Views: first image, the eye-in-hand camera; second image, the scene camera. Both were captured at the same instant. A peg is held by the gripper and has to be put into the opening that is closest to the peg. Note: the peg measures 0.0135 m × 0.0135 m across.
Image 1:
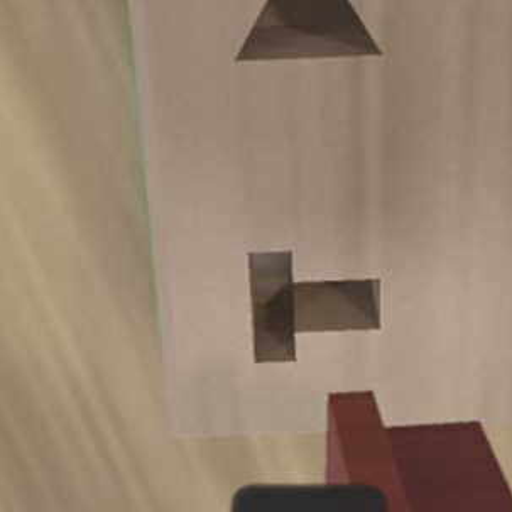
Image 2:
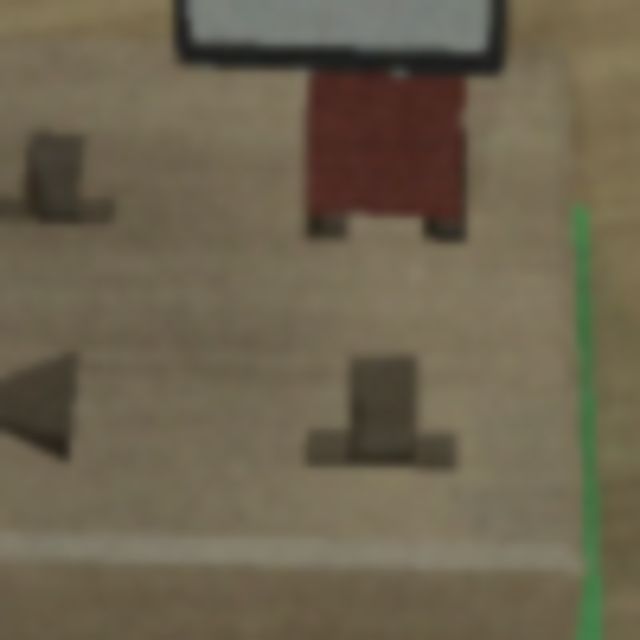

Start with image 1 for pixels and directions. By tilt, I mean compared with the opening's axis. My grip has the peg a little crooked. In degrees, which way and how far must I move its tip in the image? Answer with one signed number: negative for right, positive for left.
-5°
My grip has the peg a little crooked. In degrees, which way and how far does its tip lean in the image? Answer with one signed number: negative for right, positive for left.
5°
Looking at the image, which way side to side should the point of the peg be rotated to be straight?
Right
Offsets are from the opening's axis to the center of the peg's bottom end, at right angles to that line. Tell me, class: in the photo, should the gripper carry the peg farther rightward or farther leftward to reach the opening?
It should carry it farther leftward.
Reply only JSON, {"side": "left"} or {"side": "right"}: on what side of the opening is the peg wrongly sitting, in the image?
{"side": "right"}
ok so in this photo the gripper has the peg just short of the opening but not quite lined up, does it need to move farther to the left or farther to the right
farther to the left
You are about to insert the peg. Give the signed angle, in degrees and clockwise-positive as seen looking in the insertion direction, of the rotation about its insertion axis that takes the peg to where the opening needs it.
-3°
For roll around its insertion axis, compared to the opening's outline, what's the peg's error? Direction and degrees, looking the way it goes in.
Clockwise 3°
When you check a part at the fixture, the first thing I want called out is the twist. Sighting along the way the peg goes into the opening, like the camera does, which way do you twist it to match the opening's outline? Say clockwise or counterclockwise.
counterclockwise
